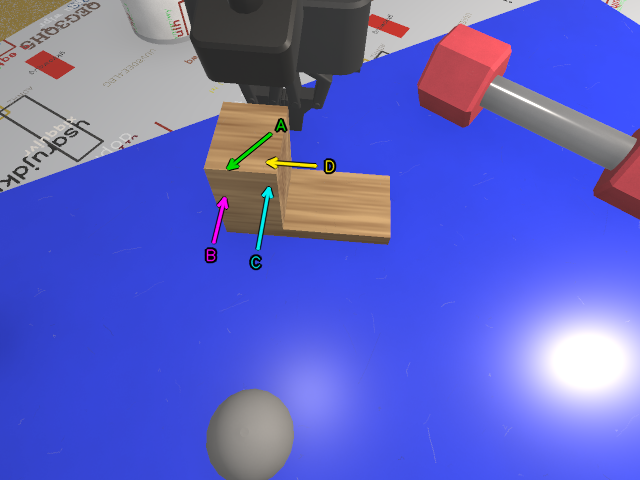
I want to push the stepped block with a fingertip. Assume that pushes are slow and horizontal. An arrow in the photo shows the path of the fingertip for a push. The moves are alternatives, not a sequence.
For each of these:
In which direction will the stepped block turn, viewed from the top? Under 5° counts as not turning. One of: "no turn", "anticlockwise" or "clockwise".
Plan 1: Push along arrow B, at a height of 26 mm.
clockwise
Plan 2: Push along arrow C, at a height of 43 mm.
no turn
